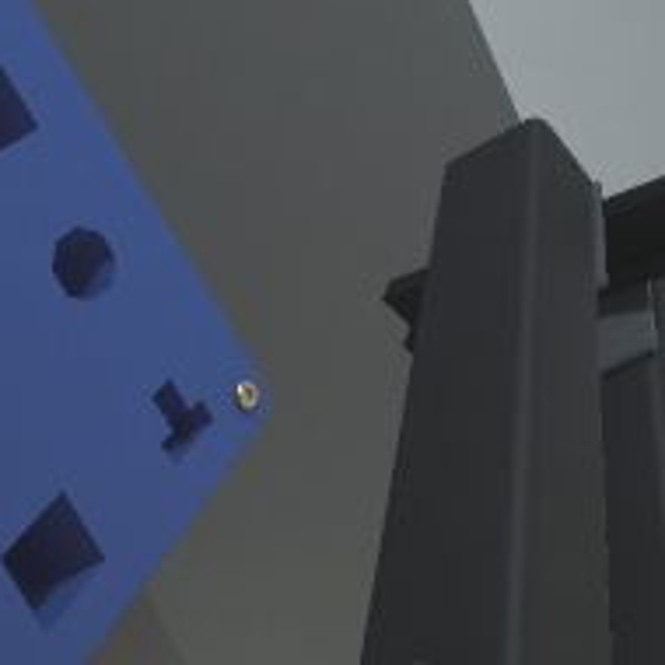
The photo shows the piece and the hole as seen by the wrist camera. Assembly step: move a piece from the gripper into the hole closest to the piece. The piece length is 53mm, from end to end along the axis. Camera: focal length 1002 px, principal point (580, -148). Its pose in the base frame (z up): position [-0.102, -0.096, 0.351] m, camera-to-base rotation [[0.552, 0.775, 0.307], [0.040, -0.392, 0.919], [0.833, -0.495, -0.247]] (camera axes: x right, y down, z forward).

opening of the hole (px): (178, 415)
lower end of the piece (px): (406, 309)
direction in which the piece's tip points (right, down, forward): [-0.77, 0.45, 0.44]
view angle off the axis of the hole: 45°
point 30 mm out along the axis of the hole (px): (337, 338)
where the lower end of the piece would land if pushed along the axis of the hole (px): (172, 423)
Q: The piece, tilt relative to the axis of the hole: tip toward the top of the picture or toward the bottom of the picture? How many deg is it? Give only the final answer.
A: up, 4°
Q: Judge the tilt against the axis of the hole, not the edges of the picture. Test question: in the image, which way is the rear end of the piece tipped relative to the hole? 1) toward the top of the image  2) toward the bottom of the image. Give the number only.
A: 2
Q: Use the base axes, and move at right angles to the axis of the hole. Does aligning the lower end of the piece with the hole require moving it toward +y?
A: yes
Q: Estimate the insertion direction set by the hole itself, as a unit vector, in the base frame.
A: [0.00, 0.00, -1.00]
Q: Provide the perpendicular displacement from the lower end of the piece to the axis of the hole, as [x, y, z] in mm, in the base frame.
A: [0.5, 1.6, 0.0]
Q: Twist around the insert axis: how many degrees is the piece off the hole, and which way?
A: 17°, counterclockwise
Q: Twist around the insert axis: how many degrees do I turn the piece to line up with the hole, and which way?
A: 17°, clockwise
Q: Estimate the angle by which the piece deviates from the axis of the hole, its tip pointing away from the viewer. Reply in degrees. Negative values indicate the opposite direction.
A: 11
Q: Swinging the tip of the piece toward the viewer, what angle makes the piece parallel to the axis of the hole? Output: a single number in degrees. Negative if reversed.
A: 11
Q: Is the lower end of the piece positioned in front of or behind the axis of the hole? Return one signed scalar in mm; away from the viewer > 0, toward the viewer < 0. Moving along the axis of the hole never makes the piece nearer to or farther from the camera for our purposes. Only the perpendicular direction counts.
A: -2
